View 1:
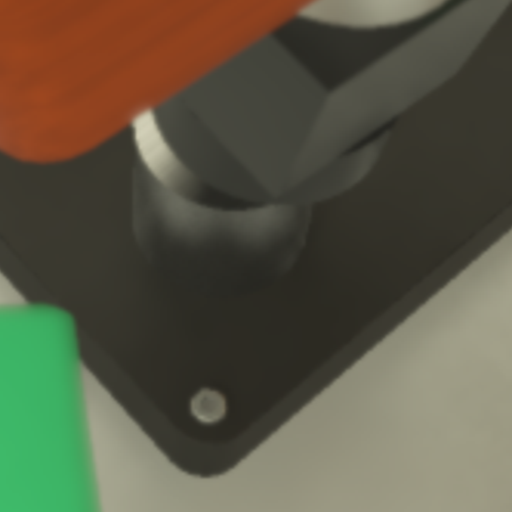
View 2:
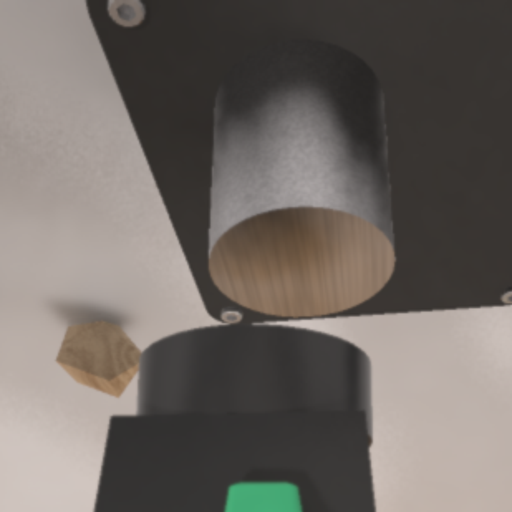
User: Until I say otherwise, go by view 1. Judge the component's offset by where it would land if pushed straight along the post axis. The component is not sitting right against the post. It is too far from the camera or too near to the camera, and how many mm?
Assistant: Too near to the camera, by 4.5 mm.
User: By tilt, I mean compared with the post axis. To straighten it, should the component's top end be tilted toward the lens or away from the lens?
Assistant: Toward the lens, 6 degrees.
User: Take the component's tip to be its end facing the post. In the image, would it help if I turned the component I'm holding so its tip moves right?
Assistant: Yes
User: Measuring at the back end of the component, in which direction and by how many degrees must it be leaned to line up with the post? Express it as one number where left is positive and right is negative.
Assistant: +7°
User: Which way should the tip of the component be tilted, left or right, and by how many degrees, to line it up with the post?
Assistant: Right, 7 degrees
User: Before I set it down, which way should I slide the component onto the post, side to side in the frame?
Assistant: Left
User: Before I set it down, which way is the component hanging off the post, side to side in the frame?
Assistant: Right
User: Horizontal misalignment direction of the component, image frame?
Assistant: right
